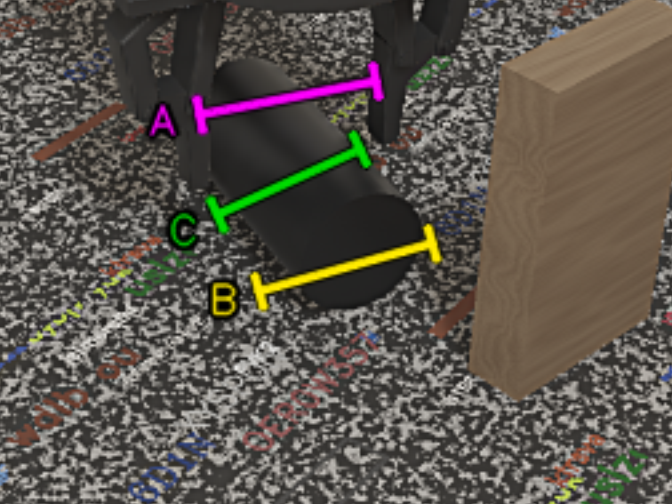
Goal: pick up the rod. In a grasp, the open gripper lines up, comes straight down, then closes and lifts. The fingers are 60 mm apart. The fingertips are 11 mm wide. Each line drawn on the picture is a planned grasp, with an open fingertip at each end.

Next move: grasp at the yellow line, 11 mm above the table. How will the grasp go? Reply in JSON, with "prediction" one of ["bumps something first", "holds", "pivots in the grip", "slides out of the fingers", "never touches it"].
{"prediction": "holds"}
